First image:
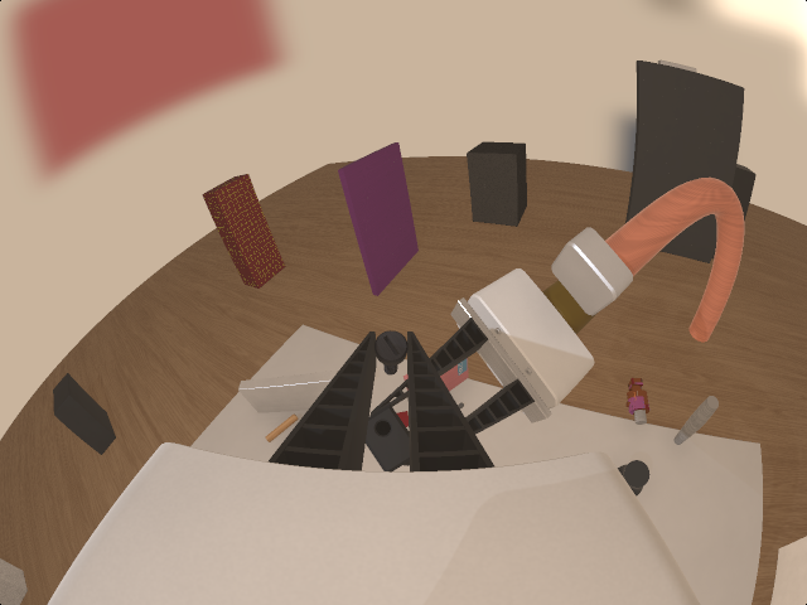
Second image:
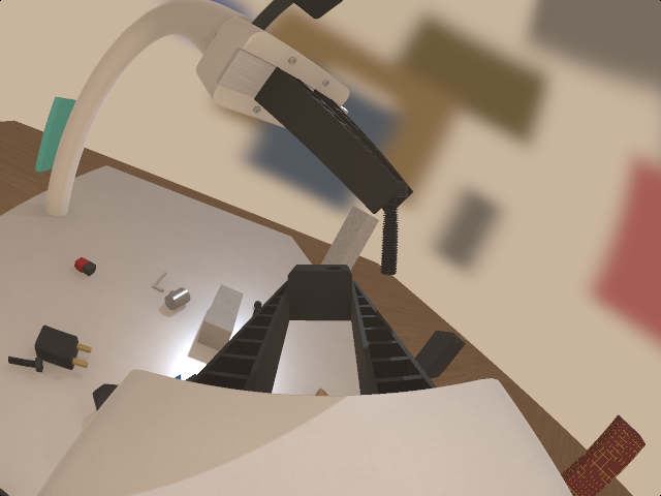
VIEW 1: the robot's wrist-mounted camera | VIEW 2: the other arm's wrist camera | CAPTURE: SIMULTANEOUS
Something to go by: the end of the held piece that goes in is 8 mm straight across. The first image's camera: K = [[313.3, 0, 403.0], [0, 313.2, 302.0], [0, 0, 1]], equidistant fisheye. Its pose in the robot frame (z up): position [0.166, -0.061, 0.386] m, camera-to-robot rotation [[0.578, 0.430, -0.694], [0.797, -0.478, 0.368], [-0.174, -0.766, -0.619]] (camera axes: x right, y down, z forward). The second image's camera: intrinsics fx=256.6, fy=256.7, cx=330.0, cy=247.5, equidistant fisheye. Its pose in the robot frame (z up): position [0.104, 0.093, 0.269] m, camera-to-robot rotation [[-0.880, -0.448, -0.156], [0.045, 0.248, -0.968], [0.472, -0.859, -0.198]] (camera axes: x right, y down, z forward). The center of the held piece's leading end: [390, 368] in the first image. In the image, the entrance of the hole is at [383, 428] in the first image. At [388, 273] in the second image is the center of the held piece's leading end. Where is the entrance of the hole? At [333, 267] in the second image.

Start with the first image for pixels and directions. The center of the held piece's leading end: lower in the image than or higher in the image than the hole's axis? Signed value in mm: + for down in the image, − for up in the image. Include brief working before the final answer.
Leading end at [390, 368], hole at [383, 428]
Gap along the axis ≈ 1.4 mm
Pushed straight in, it lands at [390, 369]
Its miss has a component of 59.2 px up in the image
Scale that way ≈ 1.72 px/mm
Offset = 59.2 / 1.72 = 34.4 mm
=> -34.4

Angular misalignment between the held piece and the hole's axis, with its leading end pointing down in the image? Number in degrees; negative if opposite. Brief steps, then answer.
Leading end at [390, 368]
30 mm back along its center line: [391, 354]
If it were straight, that would be at [388, 356]
The difference has a component of 2.2 px up in the image
At about 1.98 px/mm, that's 2.2 / 1.98 = 1.1 mm
Its rear end leans asin(1.1 / 30) = 2° that way, so its leading end points down in the image
=> 2

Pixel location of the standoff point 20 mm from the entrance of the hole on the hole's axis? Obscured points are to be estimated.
[380, 427]

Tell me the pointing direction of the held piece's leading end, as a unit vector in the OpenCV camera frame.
[-0.04, 0.44, 0.90]

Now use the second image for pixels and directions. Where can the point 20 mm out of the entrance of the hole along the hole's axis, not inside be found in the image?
[333, 232]

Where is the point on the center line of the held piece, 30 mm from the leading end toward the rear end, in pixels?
[390, 210]

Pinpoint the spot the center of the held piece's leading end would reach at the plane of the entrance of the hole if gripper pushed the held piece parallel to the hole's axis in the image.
[388, 276]

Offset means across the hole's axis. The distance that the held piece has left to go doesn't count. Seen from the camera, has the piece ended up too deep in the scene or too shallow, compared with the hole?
Too shallow
